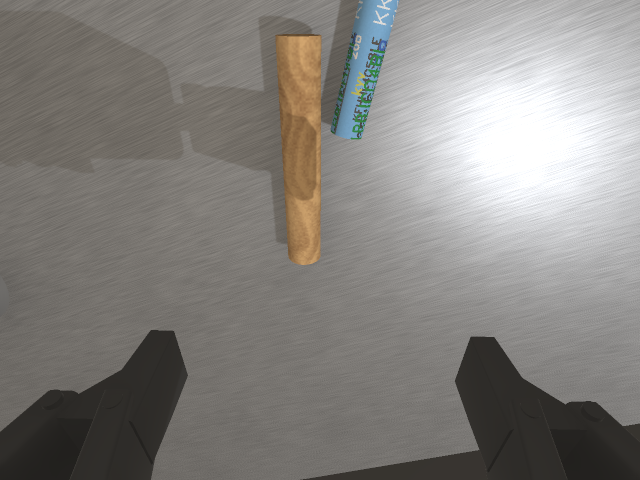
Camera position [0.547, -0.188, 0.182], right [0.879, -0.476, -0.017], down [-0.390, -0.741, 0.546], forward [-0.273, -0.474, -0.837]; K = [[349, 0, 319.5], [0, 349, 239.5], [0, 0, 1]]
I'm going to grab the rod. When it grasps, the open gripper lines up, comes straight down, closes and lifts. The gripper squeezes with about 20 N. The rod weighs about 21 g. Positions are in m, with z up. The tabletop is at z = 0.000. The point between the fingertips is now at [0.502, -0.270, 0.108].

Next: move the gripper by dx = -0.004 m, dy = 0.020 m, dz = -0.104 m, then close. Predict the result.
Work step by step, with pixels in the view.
Open fingertips: [217, 180] and [383, 183]
Their height above the table: 0.004 m
Way in: clear.
The fingers overlap it by 0.016 m from their tips.
Width at the pads: 0.019 m
Once gripped, the pads press on it head-on.
Weight: about 21 g
Center of mass: [301, 164], 0.013 m horizontally from the middle of where it's gripped
The pads can hold that.
Answer: It's held firmly, and lifts cleanly.

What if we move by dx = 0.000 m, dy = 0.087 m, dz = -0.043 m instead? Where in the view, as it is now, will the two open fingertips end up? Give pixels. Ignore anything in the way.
[45, 77] and [337, 81]

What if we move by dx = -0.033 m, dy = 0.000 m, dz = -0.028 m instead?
[144, 323] and [361, 327]
